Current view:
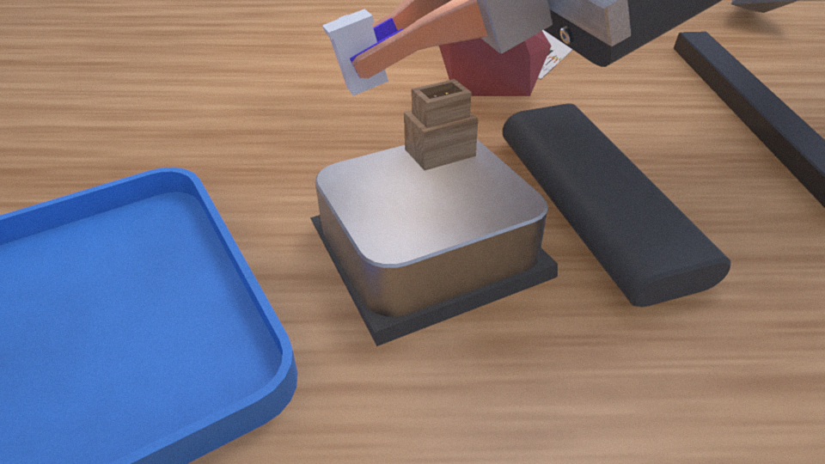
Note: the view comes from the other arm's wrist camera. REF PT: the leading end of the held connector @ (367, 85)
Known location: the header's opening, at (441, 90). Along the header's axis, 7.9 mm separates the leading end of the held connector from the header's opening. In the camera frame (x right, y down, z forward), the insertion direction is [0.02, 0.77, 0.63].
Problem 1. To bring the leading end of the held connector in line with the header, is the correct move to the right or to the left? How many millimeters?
22.8 mm right
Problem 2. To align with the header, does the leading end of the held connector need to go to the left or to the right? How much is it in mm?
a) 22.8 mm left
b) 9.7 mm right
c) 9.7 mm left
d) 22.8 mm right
d
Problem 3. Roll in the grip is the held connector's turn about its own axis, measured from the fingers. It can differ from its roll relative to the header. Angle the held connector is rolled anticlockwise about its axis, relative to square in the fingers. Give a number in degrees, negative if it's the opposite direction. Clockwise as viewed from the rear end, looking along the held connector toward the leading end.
2
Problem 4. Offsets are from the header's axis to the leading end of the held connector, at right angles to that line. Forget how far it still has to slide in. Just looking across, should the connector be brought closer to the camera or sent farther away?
farther away
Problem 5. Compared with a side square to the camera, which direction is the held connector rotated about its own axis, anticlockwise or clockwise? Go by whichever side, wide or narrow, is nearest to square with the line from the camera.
anticlockwise
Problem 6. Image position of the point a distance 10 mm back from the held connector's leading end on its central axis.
(357, 53)
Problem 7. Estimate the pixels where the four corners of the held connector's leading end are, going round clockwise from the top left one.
(347, 88), (381, 74), (388, 81), (353, 96)
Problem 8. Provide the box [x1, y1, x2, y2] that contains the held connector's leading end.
[347, 74, 388, 96]
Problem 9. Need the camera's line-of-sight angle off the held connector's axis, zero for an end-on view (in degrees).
66
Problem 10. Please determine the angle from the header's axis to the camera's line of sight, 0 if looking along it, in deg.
65
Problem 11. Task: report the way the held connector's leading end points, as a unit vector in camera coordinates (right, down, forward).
[0.24, 0.73, 0.64]
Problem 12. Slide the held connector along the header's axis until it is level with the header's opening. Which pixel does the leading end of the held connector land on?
(369, 109)
